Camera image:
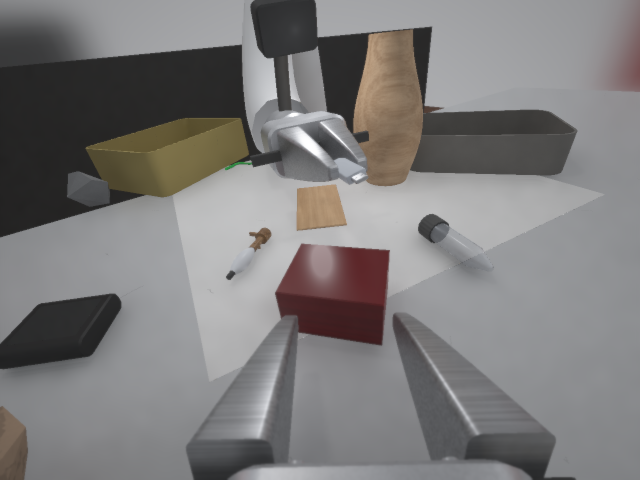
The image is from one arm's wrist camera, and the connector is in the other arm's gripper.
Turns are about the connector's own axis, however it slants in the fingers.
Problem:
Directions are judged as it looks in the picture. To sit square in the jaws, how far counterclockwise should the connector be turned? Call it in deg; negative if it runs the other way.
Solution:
-14
